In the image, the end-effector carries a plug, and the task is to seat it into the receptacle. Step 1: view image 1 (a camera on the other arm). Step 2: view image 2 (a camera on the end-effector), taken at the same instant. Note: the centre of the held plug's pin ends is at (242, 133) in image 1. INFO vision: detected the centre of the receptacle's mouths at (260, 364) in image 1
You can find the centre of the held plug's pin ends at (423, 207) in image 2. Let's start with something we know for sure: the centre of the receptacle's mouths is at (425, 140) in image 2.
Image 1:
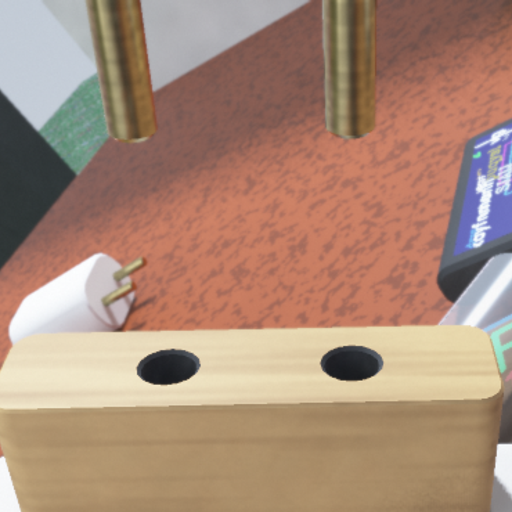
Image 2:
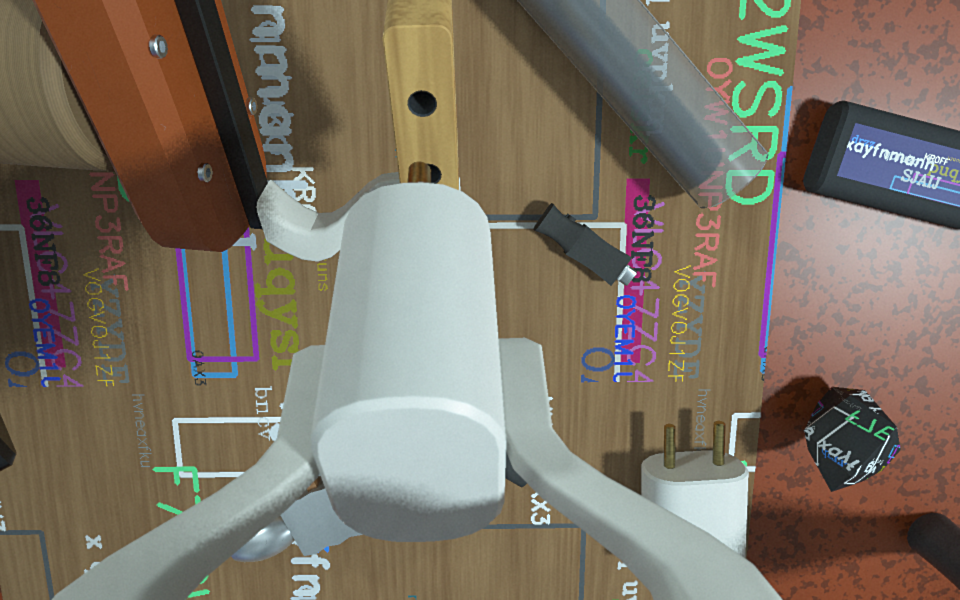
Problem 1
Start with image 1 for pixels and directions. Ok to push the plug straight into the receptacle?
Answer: Yes. It's lined up and straight, so guide it straight in.
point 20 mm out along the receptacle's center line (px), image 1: (246, 183)
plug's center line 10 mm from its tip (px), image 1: (232, 13)
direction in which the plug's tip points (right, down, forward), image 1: [0.01, 0.79, 0.61]
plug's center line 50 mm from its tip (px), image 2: (416, 410)
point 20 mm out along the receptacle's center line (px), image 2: (423, 194)
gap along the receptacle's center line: 25 mm
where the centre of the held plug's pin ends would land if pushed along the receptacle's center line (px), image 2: (425, 140)
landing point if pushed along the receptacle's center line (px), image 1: (260, 364)
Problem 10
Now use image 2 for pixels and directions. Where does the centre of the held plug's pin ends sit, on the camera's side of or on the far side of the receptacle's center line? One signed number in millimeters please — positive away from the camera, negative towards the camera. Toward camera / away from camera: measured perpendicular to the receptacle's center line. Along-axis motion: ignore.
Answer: 0
